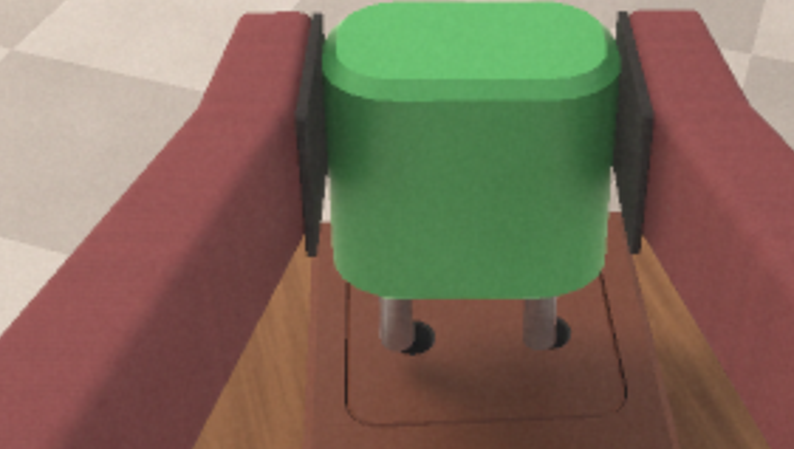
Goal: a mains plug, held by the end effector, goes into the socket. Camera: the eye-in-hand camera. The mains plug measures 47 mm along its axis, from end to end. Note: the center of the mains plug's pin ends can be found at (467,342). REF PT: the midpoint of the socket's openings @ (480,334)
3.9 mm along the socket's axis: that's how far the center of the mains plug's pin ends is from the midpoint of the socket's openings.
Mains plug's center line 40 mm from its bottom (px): (470,87)
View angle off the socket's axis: 42.0 degrees

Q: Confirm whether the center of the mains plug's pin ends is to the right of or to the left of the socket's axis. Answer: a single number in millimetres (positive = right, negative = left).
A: -2

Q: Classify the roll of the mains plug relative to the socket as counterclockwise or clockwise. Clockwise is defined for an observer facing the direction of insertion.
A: Clockwise

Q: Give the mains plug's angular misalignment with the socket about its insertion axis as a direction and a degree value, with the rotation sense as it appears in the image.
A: clockwise 2.8 deg

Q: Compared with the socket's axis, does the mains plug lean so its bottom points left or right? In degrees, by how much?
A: Right, 0.2 degrees

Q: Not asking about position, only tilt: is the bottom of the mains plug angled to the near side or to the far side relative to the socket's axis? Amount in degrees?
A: Near side, 5.7 degrees

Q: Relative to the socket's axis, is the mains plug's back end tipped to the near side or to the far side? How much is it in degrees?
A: Far side, 5.7 degrees

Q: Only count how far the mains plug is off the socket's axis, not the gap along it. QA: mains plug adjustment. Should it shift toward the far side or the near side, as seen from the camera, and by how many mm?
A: Far side, 5 mm

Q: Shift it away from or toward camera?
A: Away
